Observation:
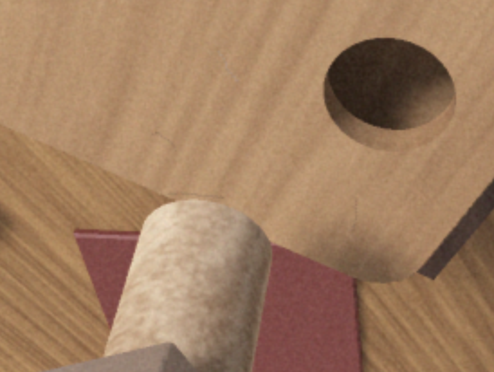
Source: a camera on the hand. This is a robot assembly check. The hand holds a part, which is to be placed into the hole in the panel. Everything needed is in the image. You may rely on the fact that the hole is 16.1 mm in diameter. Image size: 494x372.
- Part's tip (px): (209, 238)
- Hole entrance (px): (389, 97)
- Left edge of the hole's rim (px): (324, 79)
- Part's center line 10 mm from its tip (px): (193, 307)
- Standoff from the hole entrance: 20 mm
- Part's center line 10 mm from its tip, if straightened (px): (189, 303)
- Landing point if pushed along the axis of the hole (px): (243, 129)
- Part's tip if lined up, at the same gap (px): (373, 207)
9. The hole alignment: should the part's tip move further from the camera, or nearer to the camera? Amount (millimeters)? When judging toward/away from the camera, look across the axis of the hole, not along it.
10 mm nearer
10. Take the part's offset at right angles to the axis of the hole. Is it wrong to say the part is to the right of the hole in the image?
Yes
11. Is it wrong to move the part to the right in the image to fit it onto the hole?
No
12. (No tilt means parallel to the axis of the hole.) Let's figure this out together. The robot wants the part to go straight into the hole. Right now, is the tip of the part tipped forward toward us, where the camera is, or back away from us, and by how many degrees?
Forward toward us, 2 degrees.
